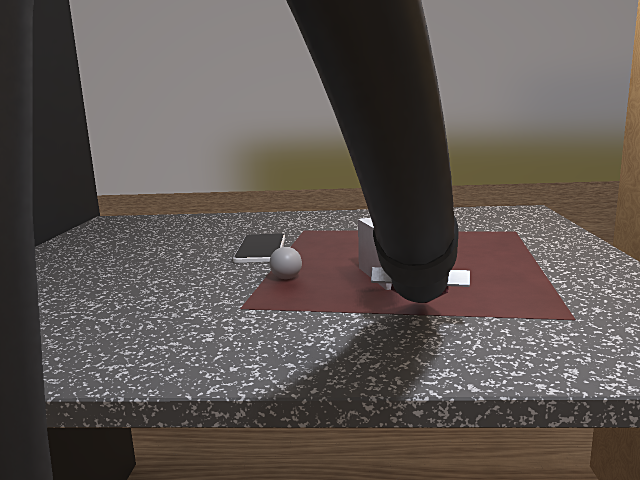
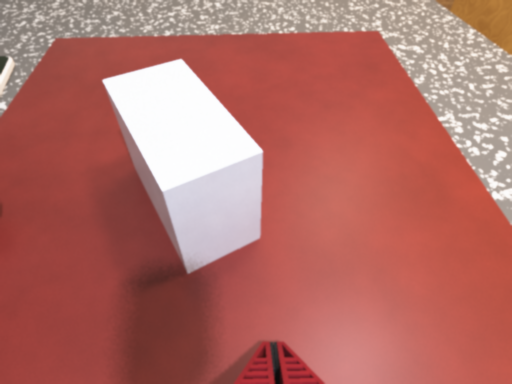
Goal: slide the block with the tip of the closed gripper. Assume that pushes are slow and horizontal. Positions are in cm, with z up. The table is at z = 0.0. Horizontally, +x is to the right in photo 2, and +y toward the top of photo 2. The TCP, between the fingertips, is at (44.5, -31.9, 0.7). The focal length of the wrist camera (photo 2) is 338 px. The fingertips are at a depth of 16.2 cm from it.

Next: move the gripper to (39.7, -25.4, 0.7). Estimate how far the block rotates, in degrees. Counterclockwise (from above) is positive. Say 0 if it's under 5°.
-10
